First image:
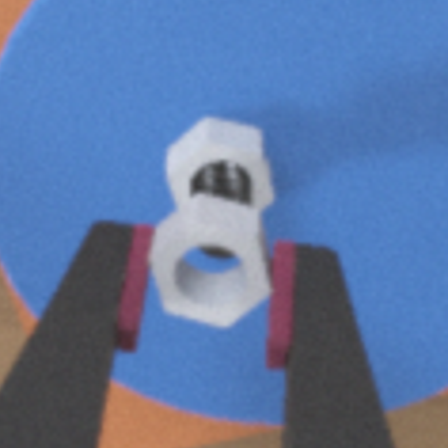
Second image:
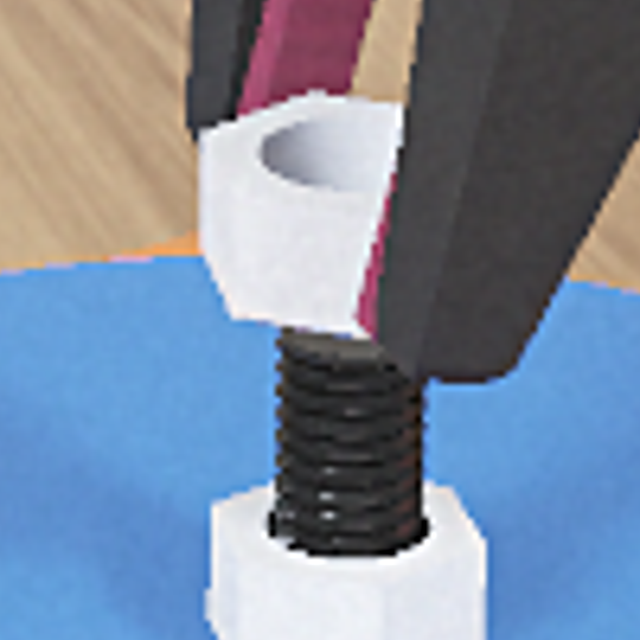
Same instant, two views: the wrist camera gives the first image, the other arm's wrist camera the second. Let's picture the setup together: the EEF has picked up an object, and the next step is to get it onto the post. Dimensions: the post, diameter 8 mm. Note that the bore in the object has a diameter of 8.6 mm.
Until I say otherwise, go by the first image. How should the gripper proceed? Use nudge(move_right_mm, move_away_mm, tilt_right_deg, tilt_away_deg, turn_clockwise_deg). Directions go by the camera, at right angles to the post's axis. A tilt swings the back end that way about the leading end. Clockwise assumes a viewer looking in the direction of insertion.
nudge(1.2, 1.6, 5, 3, 0)
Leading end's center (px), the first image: (214, 243)
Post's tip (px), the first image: (223, 235)
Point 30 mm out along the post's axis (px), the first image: (231, 410)
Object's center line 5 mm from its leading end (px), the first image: (211, 266)
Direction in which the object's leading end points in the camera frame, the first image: [0.05, -0.37, 0.93]
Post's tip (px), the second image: (353, 330)
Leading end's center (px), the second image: (341, 276)
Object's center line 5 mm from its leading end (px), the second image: (344, 186)
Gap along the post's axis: 4 mm
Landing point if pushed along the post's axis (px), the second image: (339, 343)
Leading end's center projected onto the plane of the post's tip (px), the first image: (213, 225)
